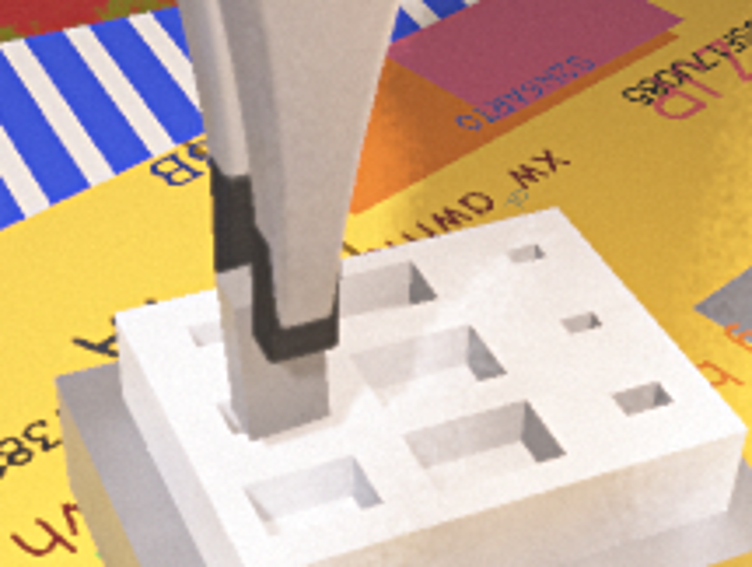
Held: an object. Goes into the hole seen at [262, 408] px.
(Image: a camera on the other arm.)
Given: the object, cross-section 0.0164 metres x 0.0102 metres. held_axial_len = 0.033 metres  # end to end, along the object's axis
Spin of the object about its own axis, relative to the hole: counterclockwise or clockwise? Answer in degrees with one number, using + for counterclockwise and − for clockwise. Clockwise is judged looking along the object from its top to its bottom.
0
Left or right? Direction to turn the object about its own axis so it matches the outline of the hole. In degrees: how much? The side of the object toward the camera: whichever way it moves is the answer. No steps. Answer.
0 degrees
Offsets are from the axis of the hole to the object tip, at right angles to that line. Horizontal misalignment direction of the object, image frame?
right
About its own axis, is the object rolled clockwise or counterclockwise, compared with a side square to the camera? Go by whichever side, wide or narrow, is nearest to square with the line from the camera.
counterclockwise
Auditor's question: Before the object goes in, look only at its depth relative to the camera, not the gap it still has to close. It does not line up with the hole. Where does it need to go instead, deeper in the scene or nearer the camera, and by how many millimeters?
Deeper in the scene, 10.9 mm
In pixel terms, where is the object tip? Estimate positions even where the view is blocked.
(280, 412)
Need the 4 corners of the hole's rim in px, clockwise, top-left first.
(214, 402), (291, 382), (311, 414), (232, 436)
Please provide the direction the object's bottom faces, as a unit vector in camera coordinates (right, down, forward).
[0.00, 0.69, 0.72]
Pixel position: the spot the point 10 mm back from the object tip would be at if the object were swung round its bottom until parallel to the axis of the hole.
(280, 373)
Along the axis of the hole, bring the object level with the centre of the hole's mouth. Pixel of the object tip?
(281, 446)
